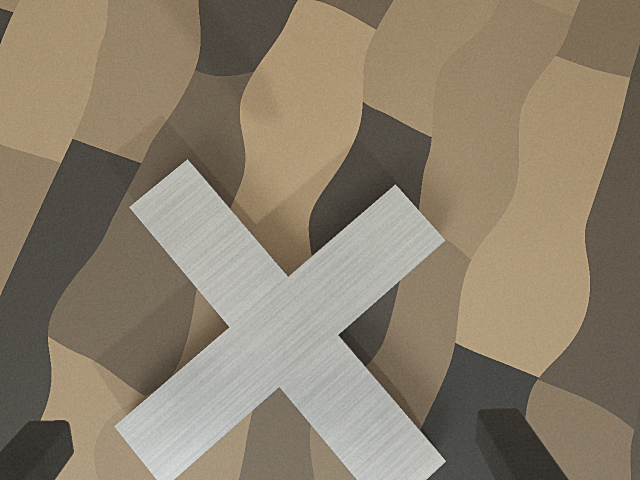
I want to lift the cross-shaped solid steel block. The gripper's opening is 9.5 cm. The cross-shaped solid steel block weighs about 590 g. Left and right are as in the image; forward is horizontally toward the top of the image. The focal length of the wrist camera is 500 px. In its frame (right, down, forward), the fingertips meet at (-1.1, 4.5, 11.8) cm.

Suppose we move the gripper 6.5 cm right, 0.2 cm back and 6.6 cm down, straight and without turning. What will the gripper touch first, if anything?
The cross-shaped solid steel block
